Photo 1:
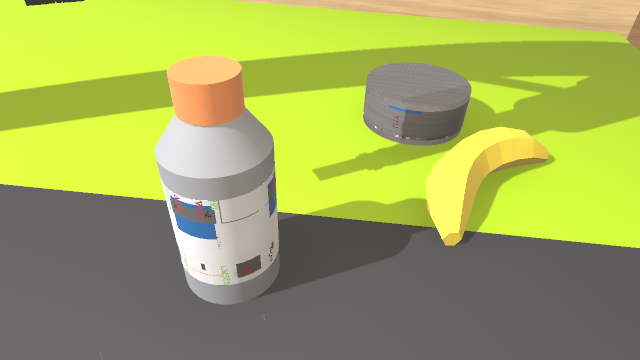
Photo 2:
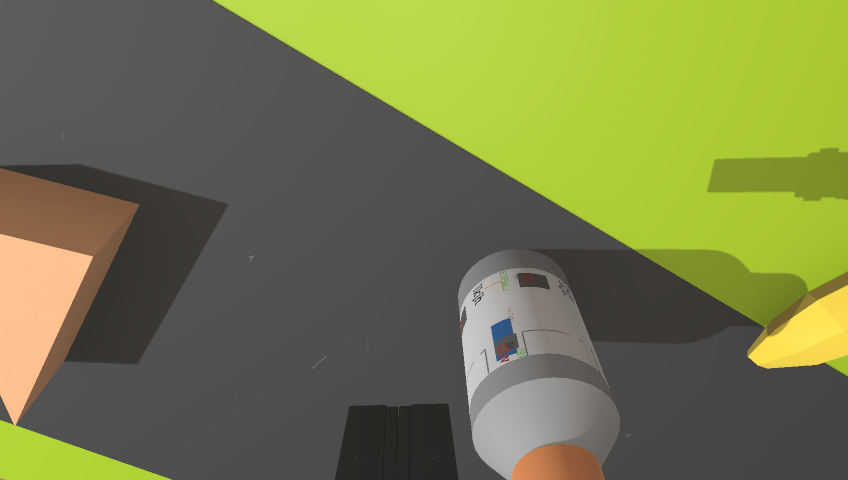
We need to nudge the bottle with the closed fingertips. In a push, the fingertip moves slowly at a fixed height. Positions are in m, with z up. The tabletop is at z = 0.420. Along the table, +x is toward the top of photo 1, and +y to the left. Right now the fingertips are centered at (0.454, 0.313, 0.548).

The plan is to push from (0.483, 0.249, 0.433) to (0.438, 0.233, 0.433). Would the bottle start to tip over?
No
